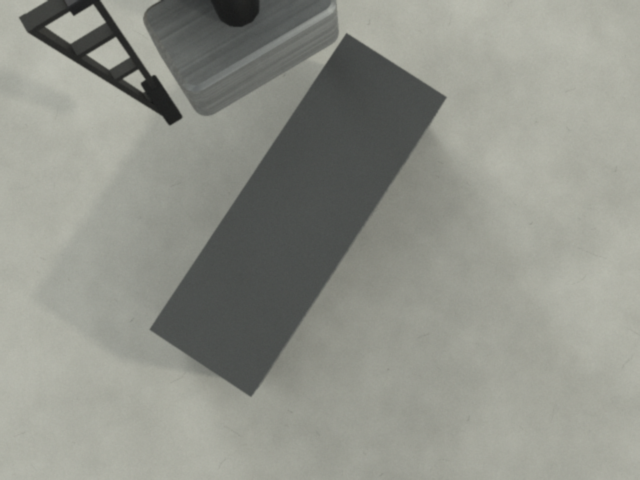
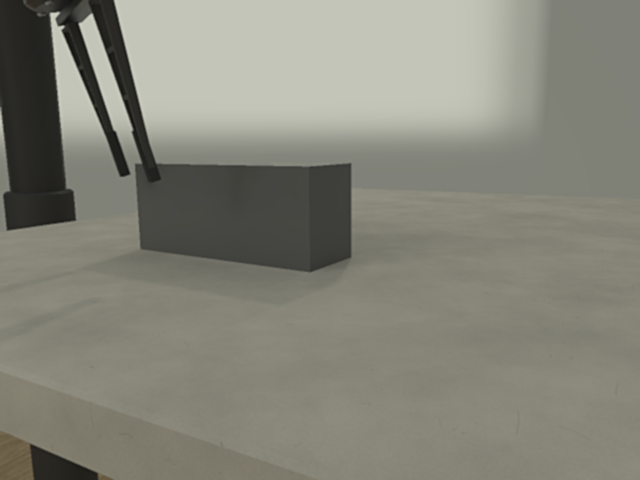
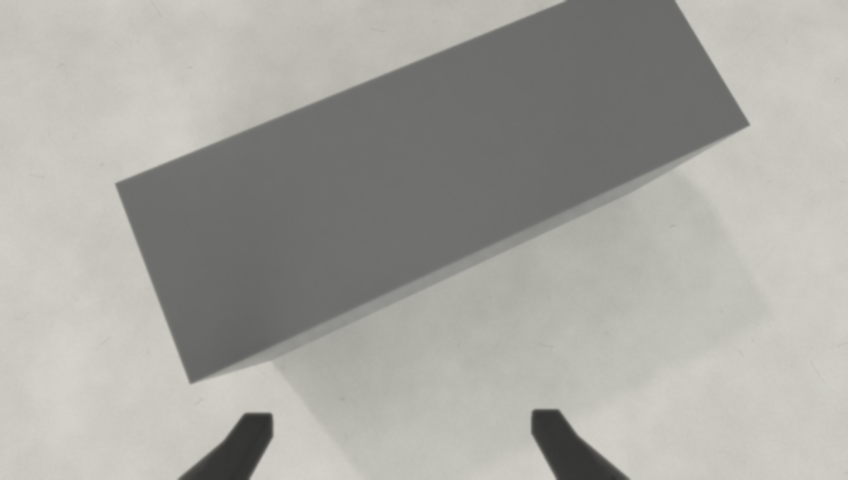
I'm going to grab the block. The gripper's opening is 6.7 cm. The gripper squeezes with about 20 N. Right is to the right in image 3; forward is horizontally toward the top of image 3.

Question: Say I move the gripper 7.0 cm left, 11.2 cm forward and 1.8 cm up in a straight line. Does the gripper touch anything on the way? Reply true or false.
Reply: true
